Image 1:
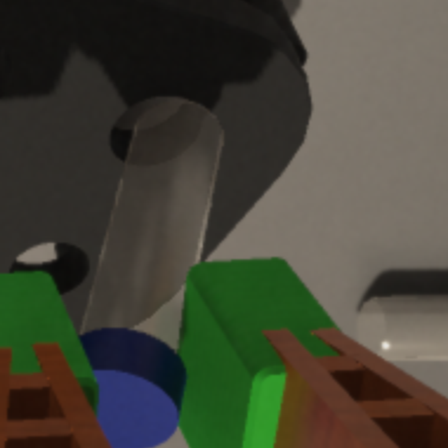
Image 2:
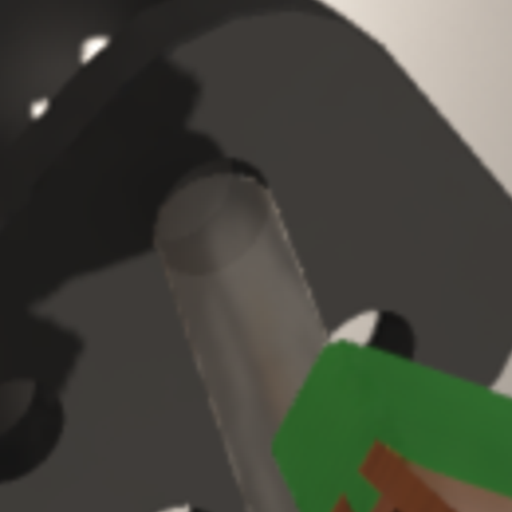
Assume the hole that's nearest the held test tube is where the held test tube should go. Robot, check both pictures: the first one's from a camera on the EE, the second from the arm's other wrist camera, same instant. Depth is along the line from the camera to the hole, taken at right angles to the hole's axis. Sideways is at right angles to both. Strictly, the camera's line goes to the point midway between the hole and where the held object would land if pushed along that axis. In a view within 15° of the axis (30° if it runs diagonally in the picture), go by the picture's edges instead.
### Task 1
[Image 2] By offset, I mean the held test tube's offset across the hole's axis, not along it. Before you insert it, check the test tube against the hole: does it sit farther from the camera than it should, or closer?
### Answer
Closer

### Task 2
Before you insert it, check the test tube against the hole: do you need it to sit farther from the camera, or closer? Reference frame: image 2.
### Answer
Farther

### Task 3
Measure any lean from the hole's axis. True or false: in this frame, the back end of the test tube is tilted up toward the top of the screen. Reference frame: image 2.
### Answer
False
